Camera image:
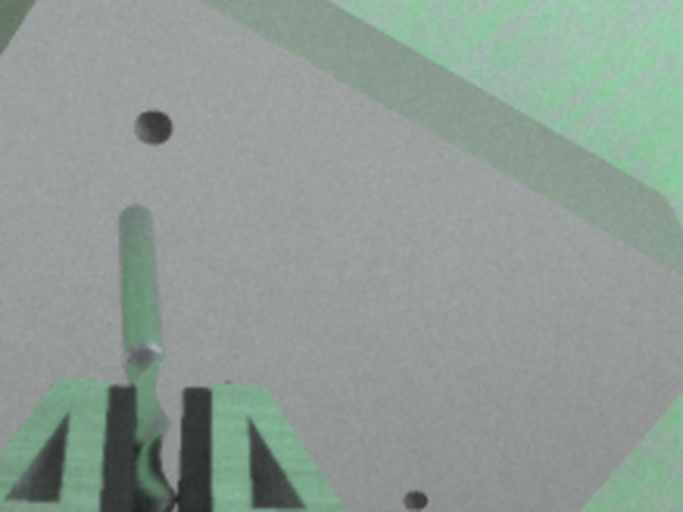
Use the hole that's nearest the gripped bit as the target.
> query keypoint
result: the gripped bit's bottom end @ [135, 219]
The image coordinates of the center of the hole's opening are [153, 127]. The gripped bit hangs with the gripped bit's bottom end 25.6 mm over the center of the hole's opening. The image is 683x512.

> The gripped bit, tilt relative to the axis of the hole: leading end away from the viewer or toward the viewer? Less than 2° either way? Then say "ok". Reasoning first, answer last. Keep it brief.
If it were straight, the gripped bit would be seen about 33° from end-on
It's seen about 28° from end-on
Its back end leans 33 - 28 = 5° toward the viewer, so its leading end points away from the viewer
Final answer: Away
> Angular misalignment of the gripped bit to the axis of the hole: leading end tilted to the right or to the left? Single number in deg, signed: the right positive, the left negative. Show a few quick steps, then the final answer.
Leading end at [135, 219]
30 mm back along its center line: [146, 390]
If it were straight, that would be at [121, 419]
The difference has a component of 23.3 px to the right
At about 11.9 px/mm, that's 23.3 / 11.9 = 2.0 mm
Its back end leans asin(2.0 / 30) = 4° that way, so its leading end points to the left
Final answer: -4
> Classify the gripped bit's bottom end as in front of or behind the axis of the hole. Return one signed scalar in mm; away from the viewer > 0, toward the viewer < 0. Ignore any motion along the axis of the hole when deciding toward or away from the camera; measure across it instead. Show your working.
Leading end at [135, 219], hole at [153, 127]
Gap along the axis ≈ 25.6 mm
Pushed straight in, it lands at [144, 98]
Its miss has a component of 28.6 px toward the viewer
Scale that way ≈ 7.46 px/mm
Offset = 28.6 / 7.46 = 3.8 mm
Final answer: -3.8
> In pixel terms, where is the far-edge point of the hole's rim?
[152, 145]
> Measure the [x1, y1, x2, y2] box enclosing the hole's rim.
[133, 110, 172, 145]
